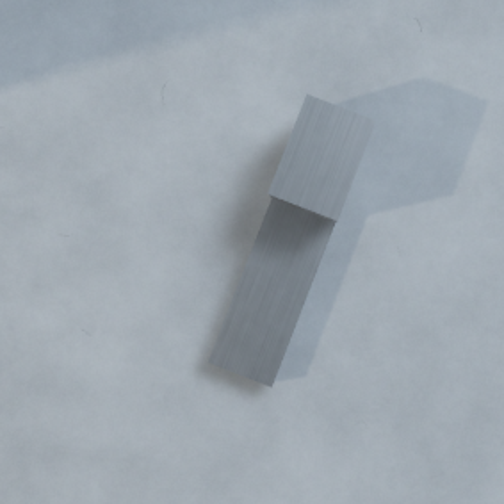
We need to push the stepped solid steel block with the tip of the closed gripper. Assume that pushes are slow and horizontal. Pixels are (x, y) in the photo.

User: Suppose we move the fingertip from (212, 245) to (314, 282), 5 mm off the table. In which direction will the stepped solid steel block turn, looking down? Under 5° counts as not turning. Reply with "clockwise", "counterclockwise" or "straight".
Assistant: counterclockwise
